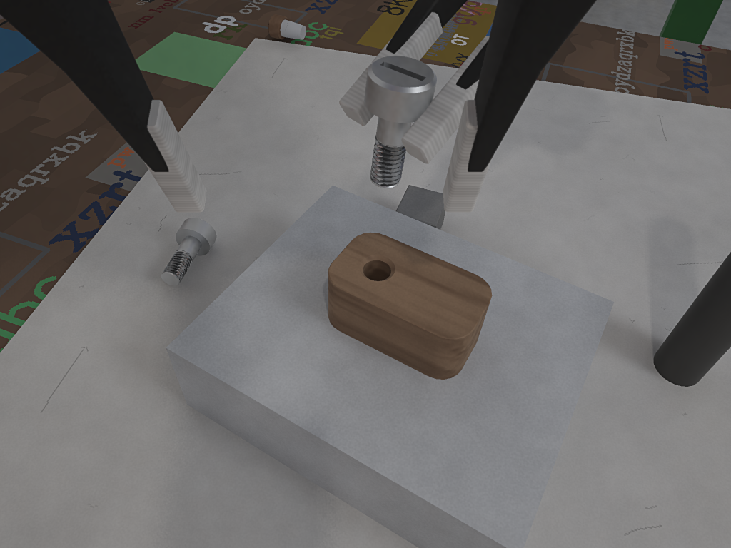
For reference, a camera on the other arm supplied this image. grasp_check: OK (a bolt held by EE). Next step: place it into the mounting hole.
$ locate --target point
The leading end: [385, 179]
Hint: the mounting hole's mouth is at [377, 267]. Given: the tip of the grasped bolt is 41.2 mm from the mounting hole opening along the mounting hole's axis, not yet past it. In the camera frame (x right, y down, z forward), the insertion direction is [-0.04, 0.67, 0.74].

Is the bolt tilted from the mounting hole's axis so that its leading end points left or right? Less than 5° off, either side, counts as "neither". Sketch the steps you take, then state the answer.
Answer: Leading end at [385, 179]
30 mm back along its center line: [399, 93]
If it were straight, that would be at [392, 93]
The difference has a component of 6.5 px right
At about 3.59 px/mm, that's 6.5 / 3.59 = 1.8 mm
Its back end leans asin(1.8 / 30) = 3° that way, so its leading end points left
Answer: neither
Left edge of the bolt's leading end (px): [370, 177]
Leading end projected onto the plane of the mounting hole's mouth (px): [377, 267]
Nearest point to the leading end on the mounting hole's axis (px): [385, 179]
